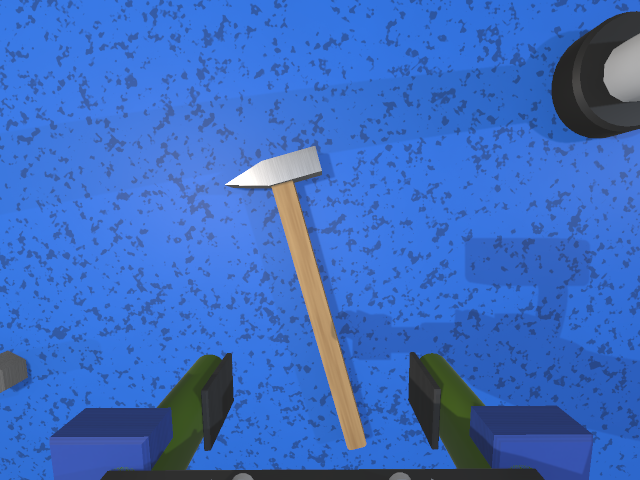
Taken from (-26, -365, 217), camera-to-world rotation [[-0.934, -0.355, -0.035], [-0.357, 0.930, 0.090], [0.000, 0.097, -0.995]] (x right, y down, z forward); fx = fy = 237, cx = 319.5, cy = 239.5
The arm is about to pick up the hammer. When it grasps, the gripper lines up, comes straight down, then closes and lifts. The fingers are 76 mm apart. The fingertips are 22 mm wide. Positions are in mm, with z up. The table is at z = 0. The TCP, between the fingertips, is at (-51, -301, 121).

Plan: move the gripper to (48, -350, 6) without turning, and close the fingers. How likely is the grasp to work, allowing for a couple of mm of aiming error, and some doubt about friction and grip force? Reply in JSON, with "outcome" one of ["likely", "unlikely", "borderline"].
{"outcome": "unlikely"}

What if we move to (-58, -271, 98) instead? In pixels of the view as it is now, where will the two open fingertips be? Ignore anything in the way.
(243, 401) and (384, 401)

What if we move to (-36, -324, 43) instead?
(262, 273) and (364, 273)
